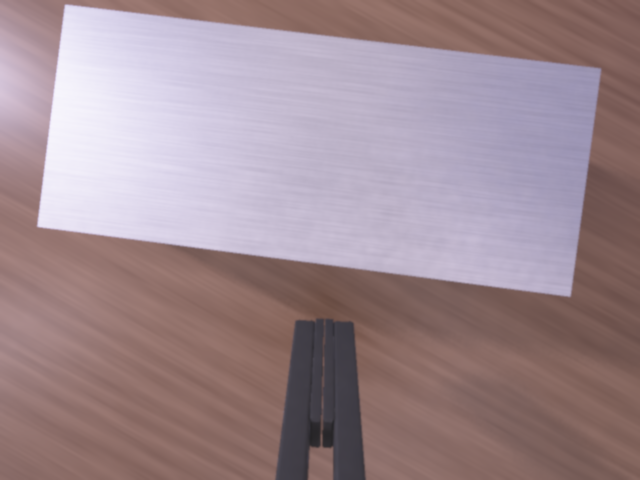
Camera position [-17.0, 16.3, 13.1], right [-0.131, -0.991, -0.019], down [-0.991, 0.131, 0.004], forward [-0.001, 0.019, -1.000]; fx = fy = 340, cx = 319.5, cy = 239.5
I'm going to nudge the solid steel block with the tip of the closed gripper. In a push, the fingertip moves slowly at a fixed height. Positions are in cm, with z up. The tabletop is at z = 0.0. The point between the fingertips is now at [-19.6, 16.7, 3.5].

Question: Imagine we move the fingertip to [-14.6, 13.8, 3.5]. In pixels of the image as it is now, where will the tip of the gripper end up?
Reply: [402, 143]

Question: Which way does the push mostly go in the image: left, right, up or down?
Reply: up

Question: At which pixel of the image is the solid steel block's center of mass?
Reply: [317, 168]

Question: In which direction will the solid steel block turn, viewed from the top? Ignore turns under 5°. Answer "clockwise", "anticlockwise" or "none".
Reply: anticlockwise

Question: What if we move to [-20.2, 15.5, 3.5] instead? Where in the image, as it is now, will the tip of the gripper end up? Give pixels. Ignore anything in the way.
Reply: [367, 344]
